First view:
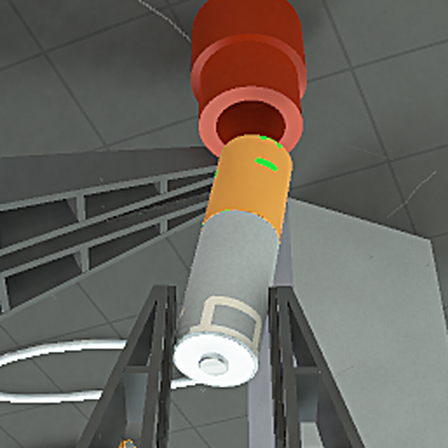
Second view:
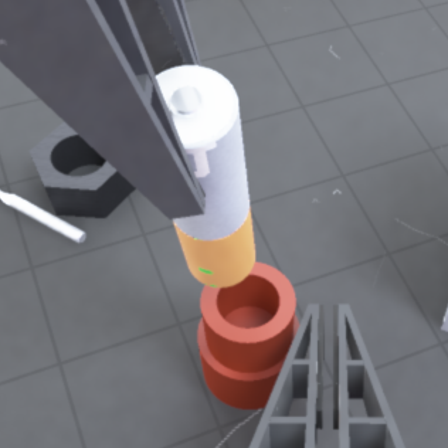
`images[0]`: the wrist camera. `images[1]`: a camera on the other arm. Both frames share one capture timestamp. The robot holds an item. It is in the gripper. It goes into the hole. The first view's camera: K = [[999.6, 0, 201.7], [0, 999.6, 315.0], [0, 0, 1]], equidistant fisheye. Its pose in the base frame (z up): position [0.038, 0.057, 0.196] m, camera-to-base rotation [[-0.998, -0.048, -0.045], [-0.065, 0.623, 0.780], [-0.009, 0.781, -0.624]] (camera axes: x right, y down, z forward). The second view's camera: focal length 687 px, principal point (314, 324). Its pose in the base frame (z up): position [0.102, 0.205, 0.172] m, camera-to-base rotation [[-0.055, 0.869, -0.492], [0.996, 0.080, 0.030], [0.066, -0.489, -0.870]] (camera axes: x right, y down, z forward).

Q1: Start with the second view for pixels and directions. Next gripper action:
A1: Tilt the item's back end 3° right and 9° away from the camera, pivoting on its tip. Shift the item 5.3 mm right and 1.0 mm toward the camera. Then push it straight in.
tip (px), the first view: (256, 162)
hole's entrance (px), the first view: (250, 127)
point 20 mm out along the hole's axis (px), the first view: (253, 193)
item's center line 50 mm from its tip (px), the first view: (214, 361)
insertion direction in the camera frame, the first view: [0.01, -0.78, 0.62]
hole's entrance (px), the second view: (248, 300)
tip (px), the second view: (221, 257)
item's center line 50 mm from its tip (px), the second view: (187, 104)
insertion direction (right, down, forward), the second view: [-0.07, 0.49, 0.87]
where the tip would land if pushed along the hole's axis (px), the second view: (225, 298)
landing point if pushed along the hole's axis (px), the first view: (253, 107)
